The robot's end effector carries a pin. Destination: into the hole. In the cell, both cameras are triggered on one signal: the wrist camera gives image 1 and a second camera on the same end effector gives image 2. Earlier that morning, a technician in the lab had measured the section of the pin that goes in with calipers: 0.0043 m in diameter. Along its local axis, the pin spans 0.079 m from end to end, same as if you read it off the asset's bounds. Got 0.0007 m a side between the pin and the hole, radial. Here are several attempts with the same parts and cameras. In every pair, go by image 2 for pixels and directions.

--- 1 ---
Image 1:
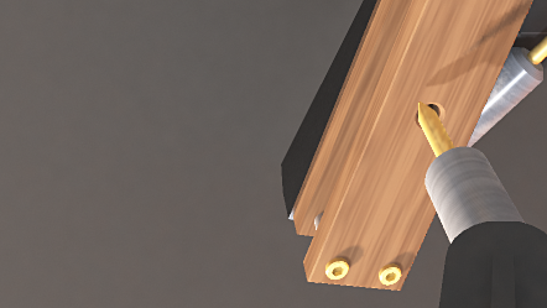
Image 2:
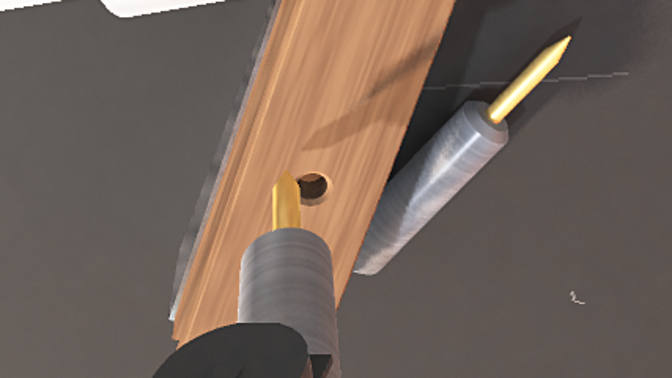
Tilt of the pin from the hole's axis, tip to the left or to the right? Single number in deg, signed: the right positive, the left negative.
+1
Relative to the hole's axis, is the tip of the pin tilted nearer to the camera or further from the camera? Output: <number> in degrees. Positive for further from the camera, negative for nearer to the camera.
0
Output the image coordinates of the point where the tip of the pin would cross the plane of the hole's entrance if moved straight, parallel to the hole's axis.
(285, 159)

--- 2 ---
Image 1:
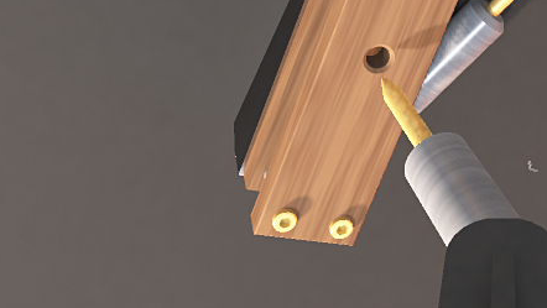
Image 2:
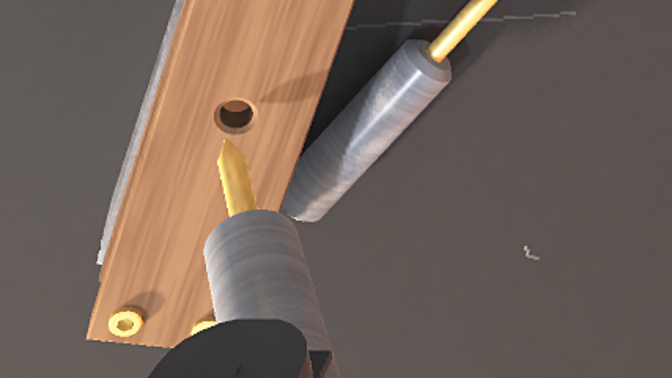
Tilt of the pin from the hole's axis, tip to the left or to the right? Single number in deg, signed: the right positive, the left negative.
-8
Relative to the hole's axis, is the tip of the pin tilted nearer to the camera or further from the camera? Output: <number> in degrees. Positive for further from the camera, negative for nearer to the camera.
-7
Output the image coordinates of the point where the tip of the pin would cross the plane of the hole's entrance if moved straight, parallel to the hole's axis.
(227, 117)

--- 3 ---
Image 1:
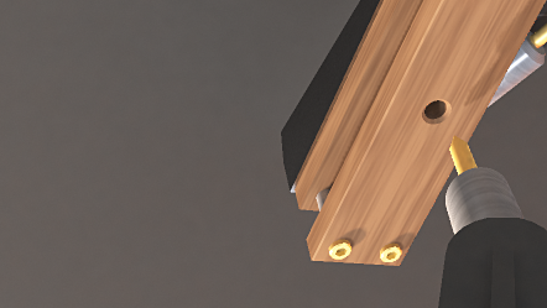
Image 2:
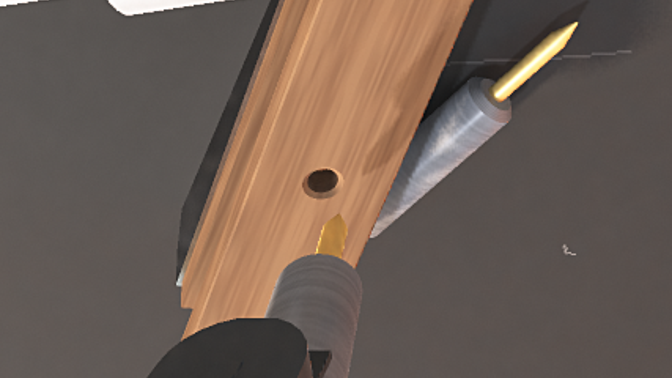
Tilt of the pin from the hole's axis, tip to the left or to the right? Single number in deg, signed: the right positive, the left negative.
+9
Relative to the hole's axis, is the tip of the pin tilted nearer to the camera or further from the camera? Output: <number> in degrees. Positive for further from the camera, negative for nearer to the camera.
+16
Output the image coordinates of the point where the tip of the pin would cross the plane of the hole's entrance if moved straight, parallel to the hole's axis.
(334, 188)

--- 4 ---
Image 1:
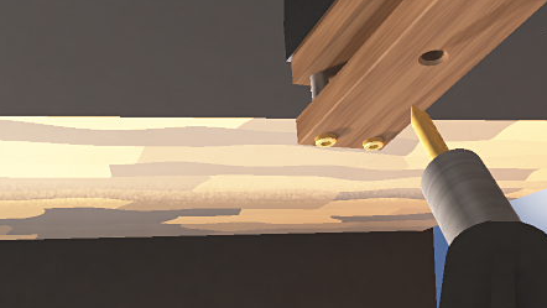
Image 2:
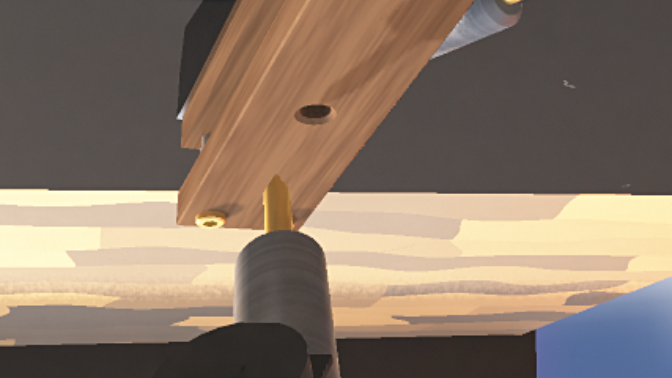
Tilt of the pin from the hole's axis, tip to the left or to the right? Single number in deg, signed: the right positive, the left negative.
-2
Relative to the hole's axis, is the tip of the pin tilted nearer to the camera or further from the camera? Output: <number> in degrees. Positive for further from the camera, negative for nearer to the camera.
+34
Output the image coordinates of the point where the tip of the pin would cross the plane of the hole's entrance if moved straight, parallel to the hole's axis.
(276, 118)

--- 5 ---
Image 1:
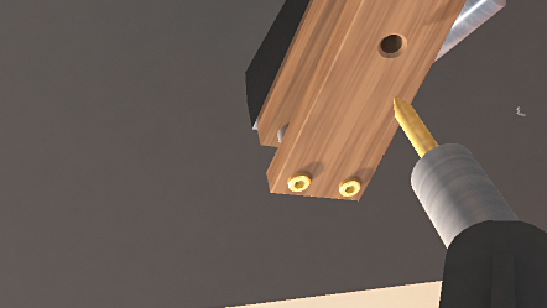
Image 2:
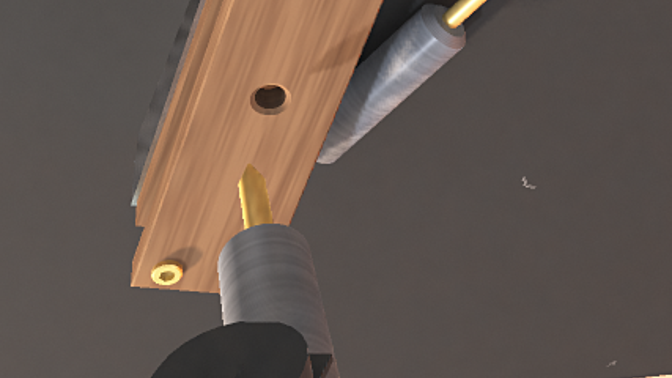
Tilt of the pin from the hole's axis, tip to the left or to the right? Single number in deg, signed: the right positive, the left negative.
-3
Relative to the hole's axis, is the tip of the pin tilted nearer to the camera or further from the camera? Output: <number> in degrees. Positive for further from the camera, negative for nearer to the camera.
+8
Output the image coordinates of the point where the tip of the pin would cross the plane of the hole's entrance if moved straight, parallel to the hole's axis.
(245, 104)

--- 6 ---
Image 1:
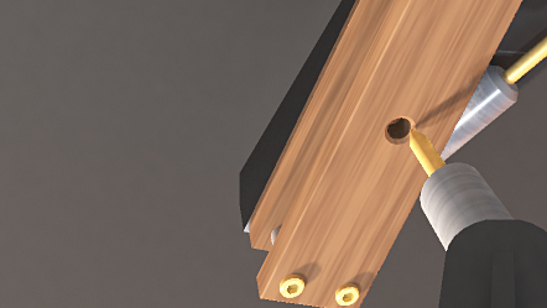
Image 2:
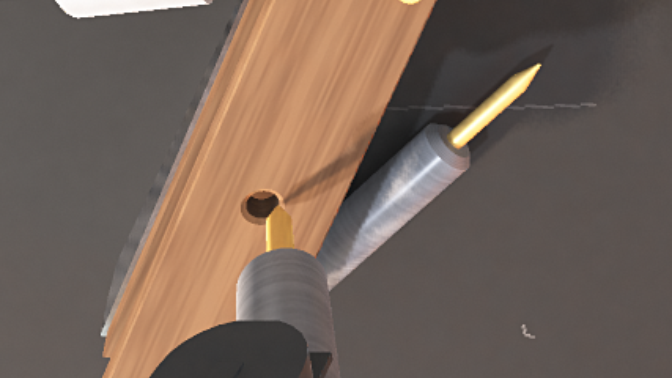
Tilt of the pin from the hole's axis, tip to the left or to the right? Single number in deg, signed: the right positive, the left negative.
0
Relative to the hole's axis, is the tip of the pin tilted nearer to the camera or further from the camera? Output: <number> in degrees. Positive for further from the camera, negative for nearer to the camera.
+5
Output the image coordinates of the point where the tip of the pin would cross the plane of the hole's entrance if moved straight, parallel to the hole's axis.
(278, 206)
